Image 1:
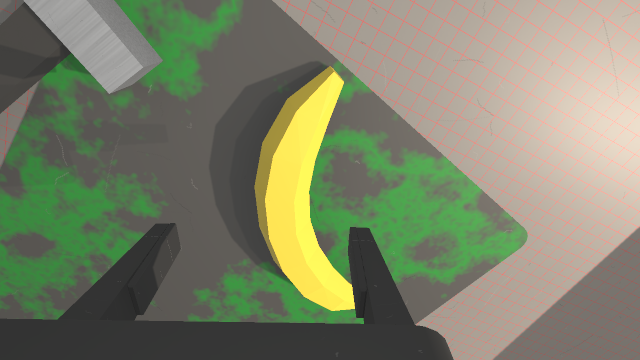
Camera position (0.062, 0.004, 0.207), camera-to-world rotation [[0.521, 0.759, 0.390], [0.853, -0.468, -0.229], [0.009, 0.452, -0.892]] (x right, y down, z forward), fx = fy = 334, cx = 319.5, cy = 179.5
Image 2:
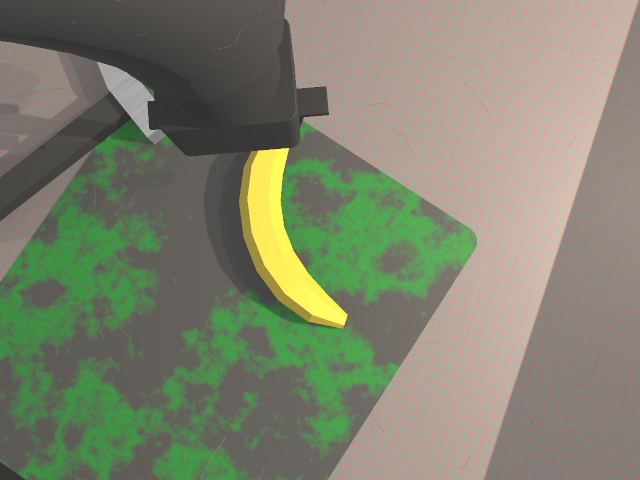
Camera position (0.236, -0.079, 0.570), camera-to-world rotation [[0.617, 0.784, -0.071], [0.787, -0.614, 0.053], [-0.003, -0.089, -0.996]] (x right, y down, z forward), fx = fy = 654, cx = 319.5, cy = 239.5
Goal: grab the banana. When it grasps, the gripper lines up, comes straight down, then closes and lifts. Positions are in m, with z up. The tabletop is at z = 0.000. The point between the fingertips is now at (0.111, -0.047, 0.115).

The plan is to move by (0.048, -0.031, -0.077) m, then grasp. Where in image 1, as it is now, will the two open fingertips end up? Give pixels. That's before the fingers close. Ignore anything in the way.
(240, 236) and (332, 238)

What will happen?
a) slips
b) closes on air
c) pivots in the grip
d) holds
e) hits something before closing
b

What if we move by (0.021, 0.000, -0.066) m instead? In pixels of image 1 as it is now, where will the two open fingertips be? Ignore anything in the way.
(250, 188) and (356, 190)

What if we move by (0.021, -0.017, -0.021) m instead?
(201, 258) and (335, 260)
